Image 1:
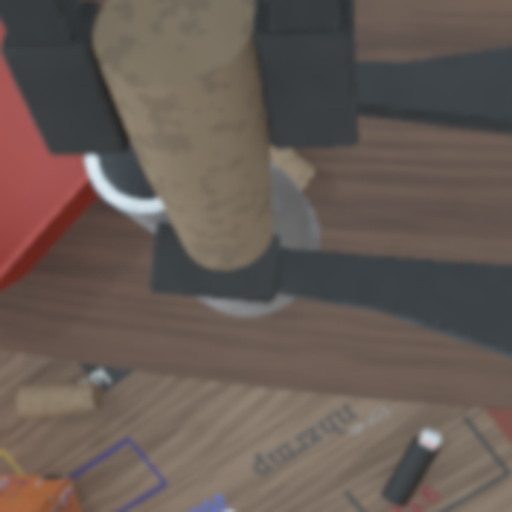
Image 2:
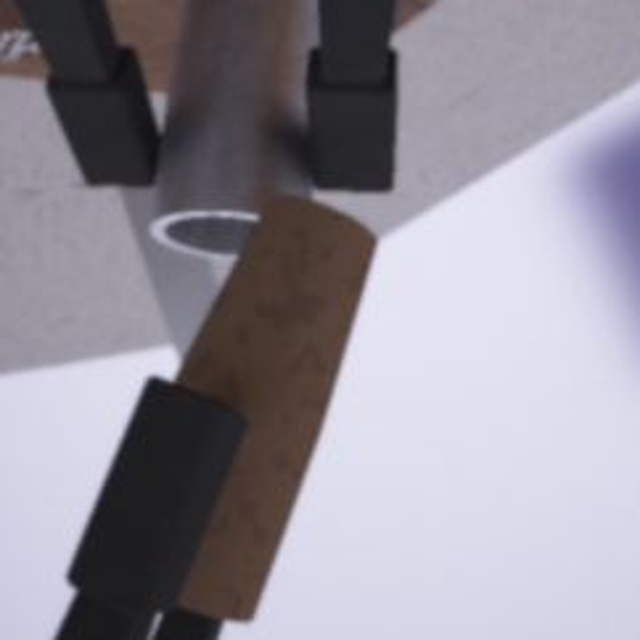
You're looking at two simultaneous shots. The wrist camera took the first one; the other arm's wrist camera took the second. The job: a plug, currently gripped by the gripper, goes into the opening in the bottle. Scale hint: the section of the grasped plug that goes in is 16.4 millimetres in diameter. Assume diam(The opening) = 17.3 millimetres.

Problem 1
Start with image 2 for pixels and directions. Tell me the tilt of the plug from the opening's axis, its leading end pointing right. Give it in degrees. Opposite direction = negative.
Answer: 19
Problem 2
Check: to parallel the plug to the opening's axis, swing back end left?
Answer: no
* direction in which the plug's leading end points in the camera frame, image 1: [0.03, 0.58, 0.82]
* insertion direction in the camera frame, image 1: [0.09, 0.28, 0.95]
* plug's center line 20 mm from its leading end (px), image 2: (253, 391)
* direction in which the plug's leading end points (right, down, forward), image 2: [0.34, -0.87, 0.36]
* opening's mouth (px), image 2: (230, 237)
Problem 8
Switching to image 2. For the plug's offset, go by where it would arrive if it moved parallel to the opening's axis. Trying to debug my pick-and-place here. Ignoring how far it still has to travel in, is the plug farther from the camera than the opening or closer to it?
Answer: Closer
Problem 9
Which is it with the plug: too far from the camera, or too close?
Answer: Too close to the camera, 15.4 mm.
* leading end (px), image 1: (227, 229)
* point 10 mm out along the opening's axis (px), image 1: (129, 124)
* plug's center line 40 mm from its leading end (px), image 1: (176, 38)
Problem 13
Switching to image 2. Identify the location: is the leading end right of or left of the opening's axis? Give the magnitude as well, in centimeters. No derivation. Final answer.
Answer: right, 1.08 cm
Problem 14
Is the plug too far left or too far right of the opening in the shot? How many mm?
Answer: Right, 10.8 mm
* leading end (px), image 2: (322, 223)
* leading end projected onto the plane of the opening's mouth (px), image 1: (230, 232)
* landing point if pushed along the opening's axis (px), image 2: (323, 204)
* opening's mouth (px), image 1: (149, 145)
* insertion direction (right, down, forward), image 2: [0.02, -0.94, 0.35]
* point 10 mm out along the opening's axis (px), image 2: (224, 313)
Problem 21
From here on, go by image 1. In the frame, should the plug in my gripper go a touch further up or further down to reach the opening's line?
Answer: up
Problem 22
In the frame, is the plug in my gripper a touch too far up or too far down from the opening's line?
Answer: down
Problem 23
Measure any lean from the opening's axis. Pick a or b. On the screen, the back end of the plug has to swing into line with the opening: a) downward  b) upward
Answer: a
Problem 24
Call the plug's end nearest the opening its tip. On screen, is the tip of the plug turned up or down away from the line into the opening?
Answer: down
